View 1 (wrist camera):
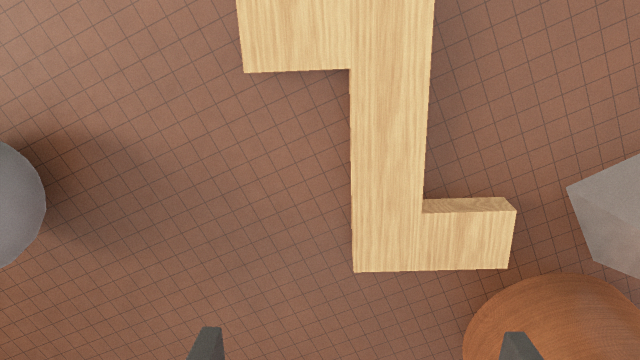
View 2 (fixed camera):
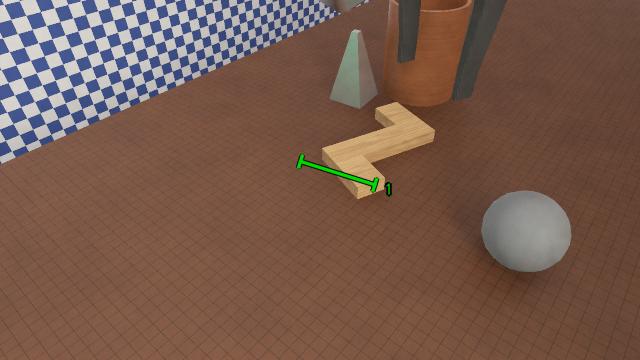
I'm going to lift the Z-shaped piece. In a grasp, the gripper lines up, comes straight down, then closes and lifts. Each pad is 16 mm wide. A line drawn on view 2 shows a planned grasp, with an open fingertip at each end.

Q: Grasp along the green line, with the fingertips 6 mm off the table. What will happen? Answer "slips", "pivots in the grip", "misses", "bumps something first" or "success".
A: bumps something first
